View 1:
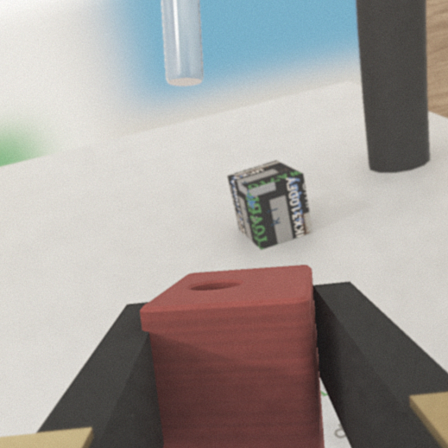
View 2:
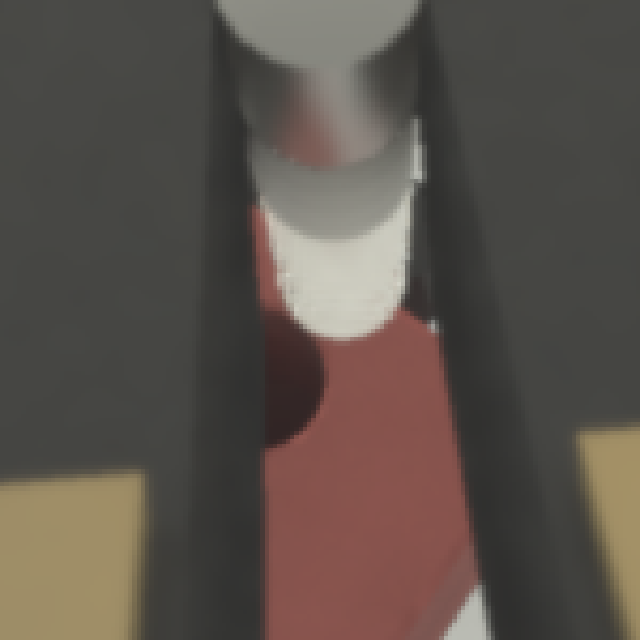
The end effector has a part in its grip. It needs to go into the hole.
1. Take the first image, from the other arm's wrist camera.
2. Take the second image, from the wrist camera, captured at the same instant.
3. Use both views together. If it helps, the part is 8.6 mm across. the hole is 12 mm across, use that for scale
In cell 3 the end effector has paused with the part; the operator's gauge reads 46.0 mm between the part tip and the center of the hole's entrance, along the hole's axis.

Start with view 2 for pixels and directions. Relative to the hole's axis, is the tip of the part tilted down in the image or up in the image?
Up
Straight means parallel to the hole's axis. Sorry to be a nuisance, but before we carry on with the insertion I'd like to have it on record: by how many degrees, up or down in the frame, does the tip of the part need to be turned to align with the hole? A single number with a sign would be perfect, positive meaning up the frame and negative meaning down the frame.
-3°
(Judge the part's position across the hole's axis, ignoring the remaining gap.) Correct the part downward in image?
No
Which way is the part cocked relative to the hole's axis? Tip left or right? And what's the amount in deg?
1° left
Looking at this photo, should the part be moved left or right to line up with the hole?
It should be moved left.
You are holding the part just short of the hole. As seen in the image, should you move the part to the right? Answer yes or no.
No
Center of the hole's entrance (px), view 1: [215, 284]
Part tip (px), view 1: [185, 82]
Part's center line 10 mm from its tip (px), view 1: [182, 36]
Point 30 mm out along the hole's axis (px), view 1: [201, 150]
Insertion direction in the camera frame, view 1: [0.10, 0.98, 0.17]
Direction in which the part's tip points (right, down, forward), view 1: [0.05, 0.99, 0.13]
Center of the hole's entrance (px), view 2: [254, 377]
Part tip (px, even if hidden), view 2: [342, 277]
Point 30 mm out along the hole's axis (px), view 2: [230, 304]
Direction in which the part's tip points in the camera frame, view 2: [0.03, 0.32, 0.95]
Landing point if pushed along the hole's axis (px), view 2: [358, 394]
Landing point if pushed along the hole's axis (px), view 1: [205, 279]
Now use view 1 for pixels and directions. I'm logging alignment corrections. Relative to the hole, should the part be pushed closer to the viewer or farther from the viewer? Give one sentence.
It should be pushed closer to the viewer.
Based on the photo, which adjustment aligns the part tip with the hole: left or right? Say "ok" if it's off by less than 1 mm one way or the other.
Right
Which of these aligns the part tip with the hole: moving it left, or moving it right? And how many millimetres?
2 mm right
